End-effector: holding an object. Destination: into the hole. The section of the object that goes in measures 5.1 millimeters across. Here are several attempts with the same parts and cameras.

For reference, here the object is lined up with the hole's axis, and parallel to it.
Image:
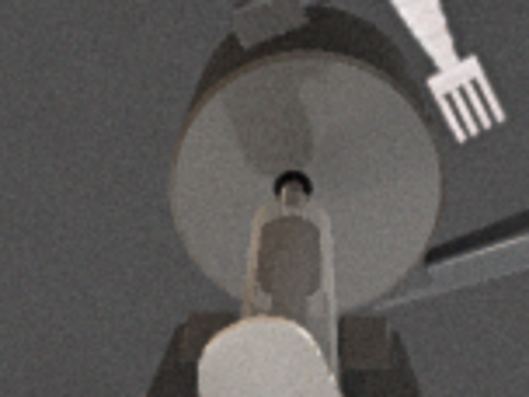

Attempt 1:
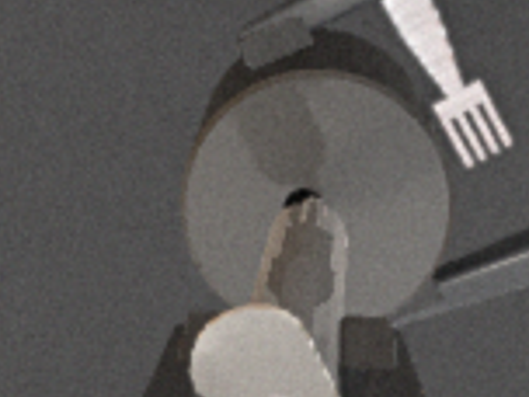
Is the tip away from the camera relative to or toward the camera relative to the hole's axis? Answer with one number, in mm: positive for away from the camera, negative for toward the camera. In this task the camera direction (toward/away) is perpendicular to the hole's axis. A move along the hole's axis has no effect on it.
-1.1
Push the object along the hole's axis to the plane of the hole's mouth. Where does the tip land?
[313, 201]

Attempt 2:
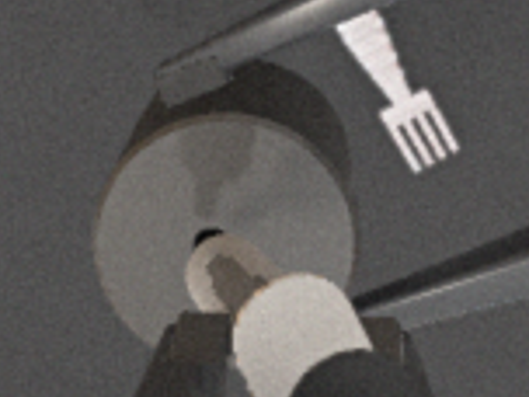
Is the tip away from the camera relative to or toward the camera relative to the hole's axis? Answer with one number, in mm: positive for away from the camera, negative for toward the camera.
-2.8
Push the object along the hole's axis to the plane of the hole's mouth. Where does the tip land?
[211, 231]

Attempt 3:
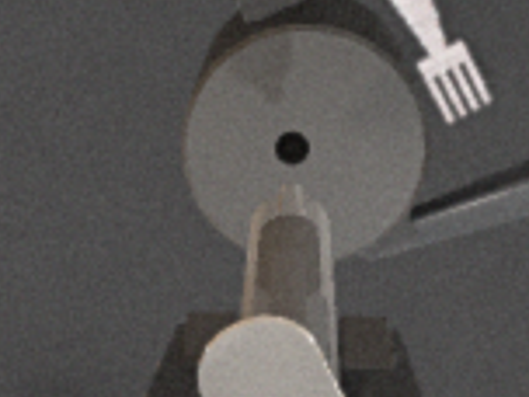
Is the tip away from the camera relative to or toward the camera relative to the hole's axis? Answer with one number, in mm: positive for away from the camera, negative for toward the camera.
+0.1
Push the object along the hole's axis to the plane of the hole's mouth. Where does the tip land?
[292, 148]

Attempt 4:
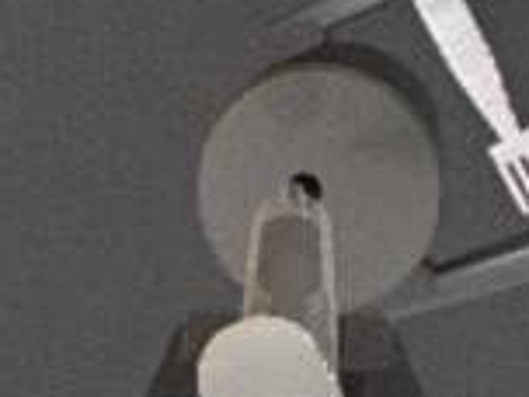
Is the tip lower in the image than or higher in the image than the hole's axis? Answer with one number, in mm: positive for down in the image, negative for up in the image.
-4.8
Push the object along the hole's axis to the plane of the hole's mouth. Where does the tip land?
[307, 167]

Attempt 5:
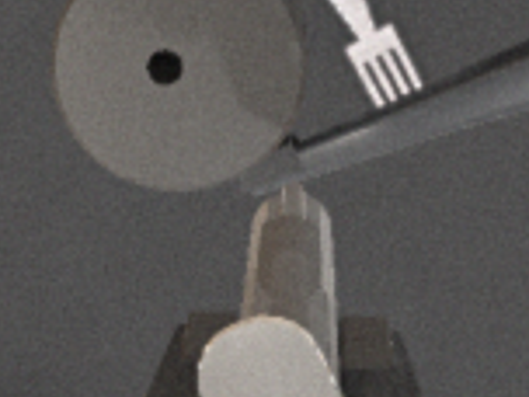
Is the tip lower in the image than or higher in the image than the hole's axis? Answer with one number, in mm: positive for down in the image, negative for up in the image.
+19.7
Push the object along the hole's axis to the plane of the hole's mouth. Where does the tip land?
[293, 162]

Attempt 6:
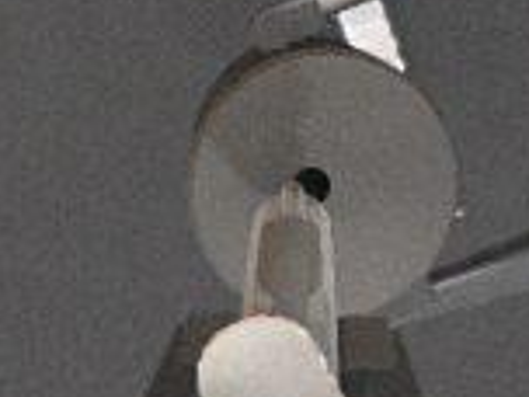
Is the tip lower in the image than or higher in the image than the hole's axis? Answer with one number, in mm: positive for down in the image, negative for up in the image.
+0.6
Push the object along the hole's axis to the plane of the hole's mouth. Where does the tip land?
[291, 189]
